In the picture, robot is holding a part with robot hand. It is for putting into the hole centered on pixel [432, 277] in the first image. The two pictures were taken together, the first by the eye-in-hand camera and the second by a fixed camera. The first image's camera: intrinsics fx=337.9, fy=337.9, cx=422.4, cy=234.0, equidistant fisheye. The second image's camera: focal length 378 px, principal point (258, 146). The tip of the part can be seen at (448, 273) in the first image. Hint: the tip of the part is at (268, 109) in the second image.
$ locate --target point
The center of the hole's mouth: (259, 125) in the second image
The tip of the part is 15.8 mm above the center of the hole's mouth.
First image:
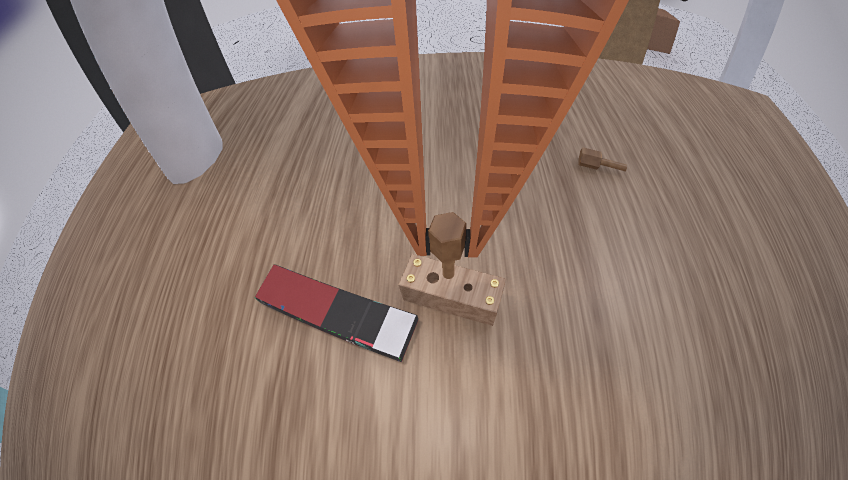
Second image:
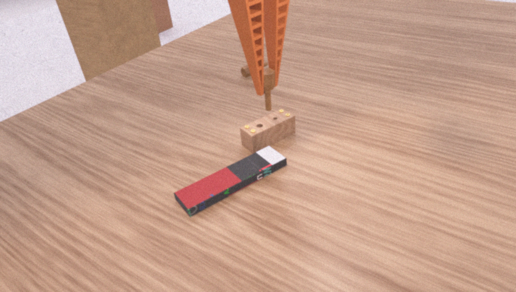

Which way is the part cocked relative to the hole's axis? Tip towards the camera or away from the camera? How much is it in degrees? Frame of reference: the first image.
Away, 0.5°
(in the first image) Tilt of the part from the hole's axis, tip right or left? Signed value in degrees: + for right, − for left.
-0.3
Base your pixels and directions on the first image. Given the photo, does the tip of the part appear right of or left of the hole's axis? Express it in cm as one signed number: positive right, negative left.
0.8
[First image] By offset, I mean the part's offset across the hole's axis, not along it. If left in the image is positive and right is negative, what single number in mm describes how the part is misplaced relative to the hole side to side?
-8 mm
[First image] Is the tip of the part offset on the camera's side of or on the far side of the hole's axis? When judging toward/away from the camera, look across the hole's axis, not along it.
Camera's side
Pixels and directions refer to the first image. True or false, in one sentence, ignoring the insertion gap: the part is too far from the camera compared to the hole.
False, it is not too far from the camera.
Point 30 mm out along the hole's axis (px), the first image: (429, 248)
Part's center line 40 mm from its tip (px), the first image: (447, 226)
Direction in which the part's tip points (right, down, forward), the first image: [0.08, 0.55, 0.83]
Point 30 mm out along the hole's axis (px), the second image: (257, 99)
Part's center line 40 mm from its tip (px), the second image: (266, 71)
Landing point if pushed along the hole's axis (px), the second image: (269, 123)
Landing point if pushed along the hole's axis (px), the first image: (449, 287)
